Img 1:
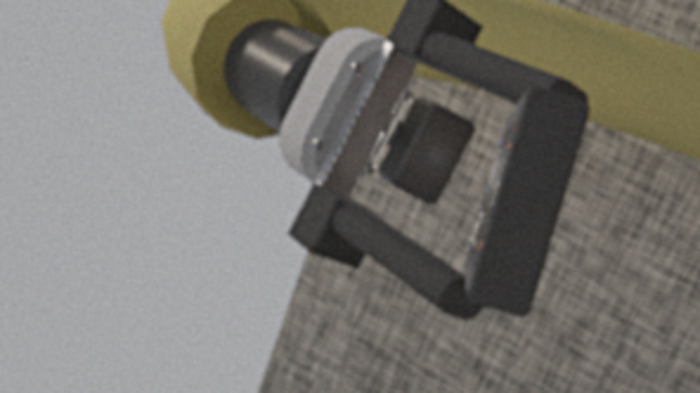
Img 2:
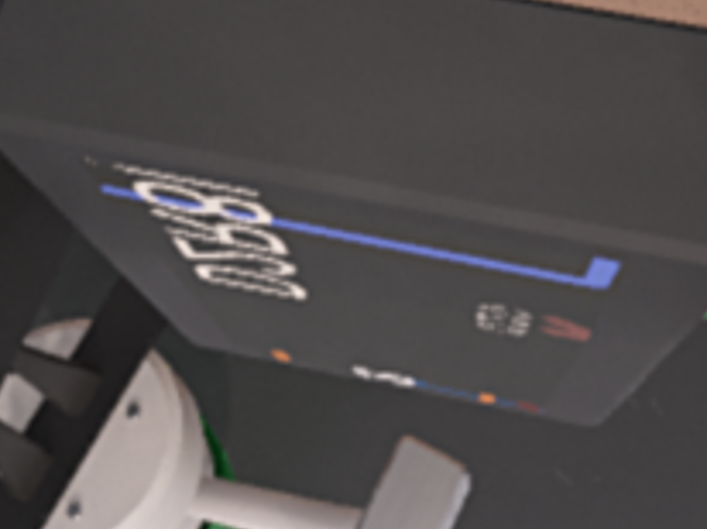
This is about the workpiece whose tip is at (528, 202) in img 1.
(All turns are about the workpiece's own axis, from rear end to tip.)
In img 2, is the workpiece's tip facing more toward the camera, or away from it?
Away

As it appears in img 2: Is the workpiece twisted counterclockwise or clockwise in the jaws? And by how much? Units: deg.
Clockwise, 11.4°

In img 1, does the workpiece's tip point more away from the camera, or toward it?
Toward
